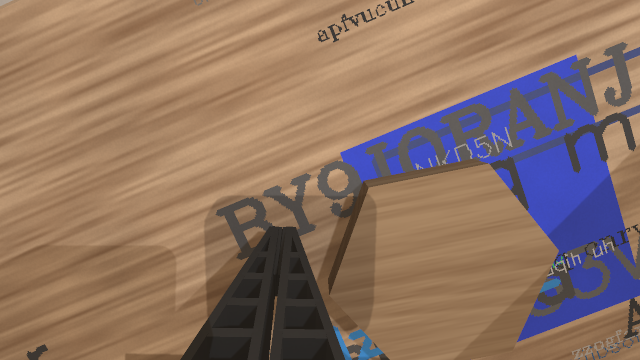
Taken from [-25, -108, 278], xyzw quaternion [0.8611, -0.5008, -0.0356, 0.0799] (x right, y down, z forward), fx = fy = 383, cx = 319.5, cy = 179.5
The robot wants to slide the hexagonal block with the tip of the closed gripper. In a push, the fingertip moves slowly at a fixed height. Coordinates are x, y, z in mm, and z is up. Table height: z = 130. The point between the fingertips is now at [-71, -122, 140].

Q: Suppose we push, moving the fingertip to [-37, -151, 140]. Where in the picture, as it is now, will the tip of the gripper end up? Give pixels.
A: [396, 197]

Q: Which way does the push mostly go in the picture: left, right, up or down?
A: right

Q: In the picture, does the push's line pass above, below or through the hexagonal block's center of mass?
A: Above it

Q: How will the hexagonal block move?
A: It slides, and turns clockwise by about 20° (seen from above).

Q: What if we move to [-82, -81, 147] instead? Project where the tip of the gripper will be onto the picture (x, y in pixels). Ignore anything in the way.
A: [164, 215]

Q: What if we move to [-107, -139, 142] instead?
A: [278, 338]

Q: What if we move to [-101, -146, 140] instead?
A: [300, 329]
